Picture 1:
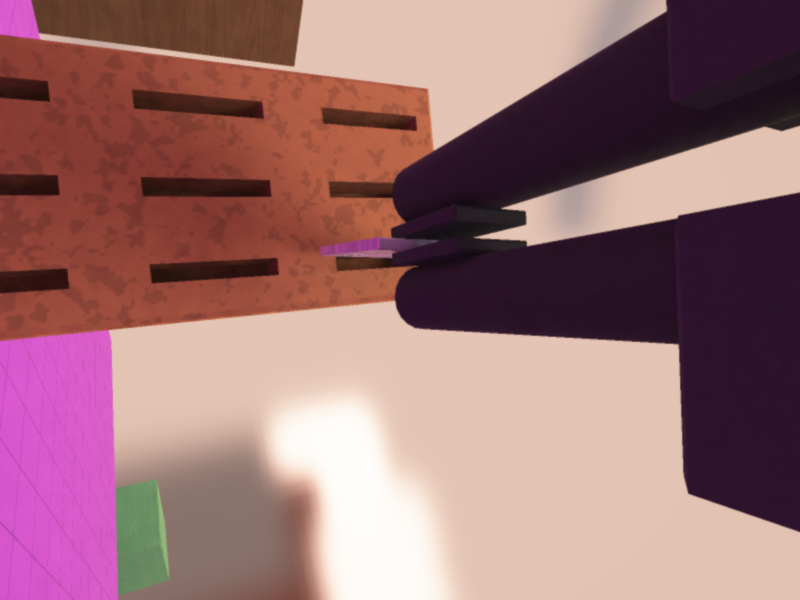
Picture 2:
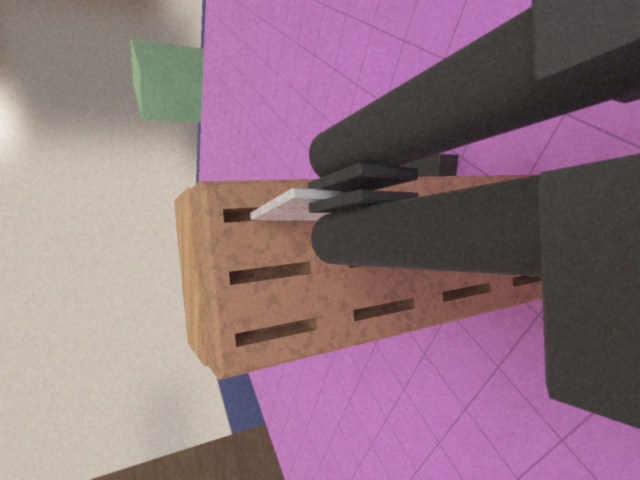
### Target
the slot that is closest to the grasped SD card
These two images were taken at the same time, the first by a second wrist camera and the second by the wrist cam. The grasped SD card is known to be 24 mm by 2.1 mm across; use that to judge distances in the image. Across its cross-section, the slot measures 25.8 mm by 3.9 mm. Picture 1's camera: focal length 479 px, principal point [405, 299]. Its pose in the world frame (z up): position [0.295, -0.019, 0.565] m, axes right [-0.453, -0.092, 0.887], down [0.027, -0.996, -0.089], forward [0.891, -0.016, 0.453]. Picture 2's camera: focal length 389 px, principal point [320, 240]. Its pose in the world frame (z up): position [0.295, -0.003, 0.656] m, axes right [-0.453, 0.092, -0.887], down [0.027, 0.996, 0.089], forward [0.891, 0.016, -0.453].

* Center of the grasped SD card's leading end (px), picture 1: [368, 252]
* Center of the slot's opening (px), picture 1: [384, 260]
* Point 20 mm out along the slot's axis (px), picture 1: [423, 251]
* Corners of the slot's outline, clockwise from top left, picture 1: [335, 255], [428, 250], [429, 265], [336, 271]
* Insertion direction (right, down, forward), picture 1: [-0.45, 0.03, 0.89]
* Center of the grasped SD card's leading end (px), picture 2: [290, 216]
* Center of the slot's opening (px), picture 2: [266, 213]
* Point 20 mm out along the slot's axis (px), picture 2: [292, 206]
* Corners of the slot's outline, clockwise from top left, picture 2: [222, 209], [305, 204], [306, 217], [224, 222]
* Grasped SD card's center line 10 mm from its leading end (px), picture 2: [303, 211]
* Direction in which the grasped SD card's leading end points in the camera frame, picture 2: [-0.44, 0.10, 0.89]
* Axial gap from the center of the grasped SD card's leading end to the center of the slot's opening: 3.6 mm
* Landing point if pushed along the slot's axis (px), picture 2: [285, 217]
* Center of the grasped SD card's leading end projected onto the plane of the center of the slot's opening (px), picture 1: [362, 254]
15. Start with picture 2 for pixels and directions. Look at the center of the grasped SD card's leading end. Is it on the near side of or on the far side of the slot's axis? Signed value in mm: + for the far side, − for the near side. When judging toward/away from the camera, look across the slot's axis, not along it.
5.5
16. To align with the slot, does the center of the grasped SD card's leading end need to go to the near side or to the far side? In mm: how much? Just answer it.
5.5 mm to the near side
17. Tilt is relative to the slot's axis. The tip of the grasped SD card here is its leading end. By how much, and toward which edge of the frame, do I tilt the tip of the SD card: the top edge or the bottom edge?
4.3° toward the top edge
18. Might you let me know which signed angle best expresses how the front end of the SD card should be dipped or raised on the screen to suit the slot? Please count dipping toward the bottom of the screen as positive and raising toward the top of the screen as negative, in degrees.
-4.3°
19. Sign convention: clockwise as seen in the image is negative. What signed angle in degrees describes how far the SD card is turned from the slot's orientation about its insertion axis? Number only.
-4.2
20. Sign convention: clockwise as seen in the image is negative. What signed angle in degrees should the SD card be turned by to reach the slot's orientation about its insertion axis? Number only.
4.2
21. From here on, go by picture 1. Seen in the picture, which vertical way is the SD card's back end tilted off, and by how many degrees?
Down, 4.3°
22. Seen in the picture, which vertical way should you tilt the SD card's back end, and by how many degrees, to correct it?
Up, 4.3°
